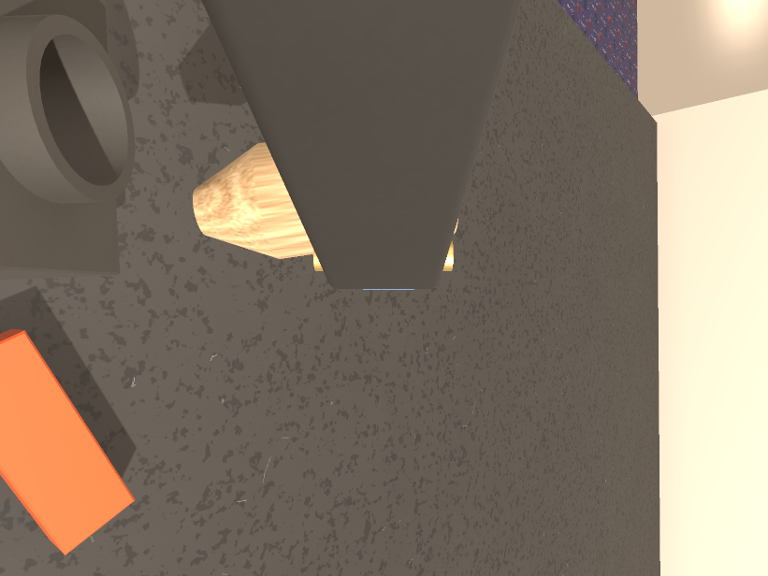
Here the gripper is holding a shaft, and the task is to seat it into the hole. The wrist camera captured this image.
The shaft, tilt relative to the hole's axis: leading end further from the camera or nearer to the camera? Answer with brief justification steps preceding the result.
Leading end at [201, 212]
10 mm back along its center line: [244, 206]
If it were straight, that would be at [244, 210]
The difference has a component of 0.8 px further from the camera
At about 1.24 px/mm, that's 0.8 / 1.24 = 0.6 mm
Its back end leans asin(0.6 / 10) = 3° that way, so its leading end points nearer to the camera
=> nearer
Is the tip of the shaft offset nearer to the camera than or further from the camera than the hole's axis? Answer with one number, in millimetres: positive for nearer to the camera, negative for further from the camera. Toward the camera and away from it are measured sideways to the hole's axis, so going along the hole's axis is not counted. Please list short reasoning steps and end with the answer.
Leading end at [201, 212], hole at [90, 114]
Gap along the axis ≈ 21.1 mm
Pushed straight in, it lands at [112, 215]
Its miss has a component of 1.8 px further from the camera
Scale that way ≈ 2.43 px/mm
Offset = 1.8 / 2.43 = 0.7 mm
=> -0.7
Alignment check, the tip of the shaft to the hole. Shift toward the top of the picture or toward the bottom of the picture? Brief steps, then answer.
Leading end at [201, 212], hole at [90, 114]
Gap along the axis ≈ 21.1 mm
Pushed straight in, it lands at [112, 215]
Its miss has a component of 103.2 px toward the bottom of the picture
Scale that way ≈ 4.63 px/mm
Offset = 103.2 / 4.63 = 22.3 mm
=> up
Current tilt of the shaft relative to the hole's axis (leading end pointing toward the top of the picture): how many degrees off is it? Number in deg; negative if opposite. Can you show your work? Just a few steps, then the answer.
Leading end at [201, 212]
10 mm back along its center line: [244, 206]
If it were straight, that would be at [244, 210]
The difference has a component of 4.1 px toward the top of the picture
At about 4.31 px/mm, that's 4.1 / 4.31 = 1.0 mm
Its back end leans asin(1.0 / 10) = 6° that way, so its leading end points toward the bottom of the picture
=> -6
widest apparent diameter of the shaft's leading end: 48 px
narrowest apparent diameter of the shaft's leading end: 14 px
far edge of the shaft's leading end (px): [208, 209]
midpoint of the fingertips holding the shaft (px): [388, 204]
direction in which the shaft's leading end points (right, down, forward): [-0.99, 0.15, -0.04]
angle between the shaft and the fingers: 89 deg
